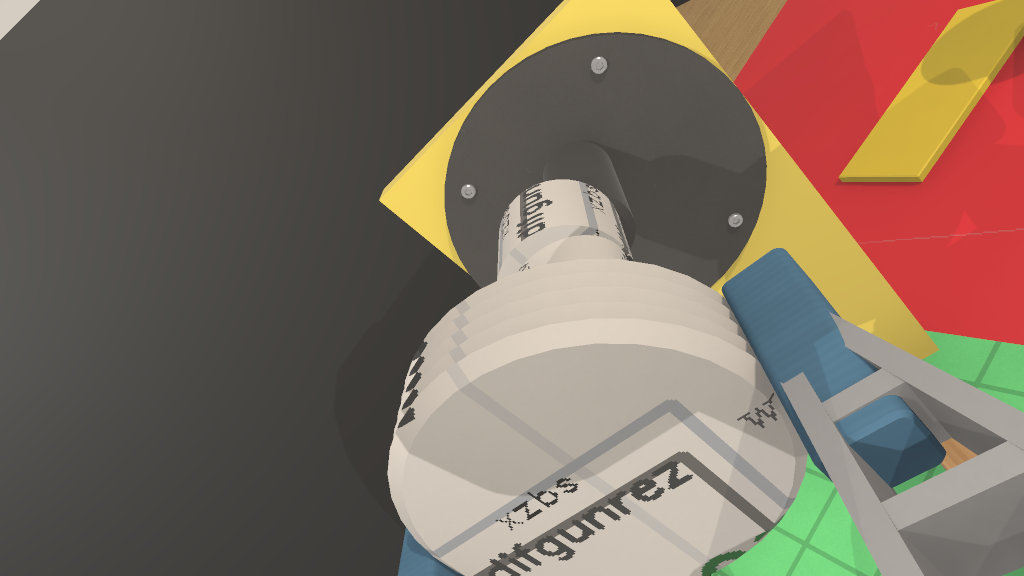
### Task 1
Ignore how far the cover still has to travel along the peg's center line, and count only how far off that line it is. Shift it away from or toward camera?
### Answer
Away
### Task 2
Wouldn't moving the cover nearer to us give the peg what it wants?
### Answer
No
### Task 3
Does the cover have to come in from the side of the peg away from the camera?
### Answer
No
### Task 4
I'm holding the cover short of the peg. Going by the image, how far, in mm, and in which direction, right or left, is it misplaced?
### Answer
8.2 mm, left
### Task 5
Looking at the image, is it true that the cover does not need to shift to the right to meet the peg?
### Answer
No
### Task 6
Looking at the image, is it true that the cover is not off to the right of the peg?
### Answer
Yes
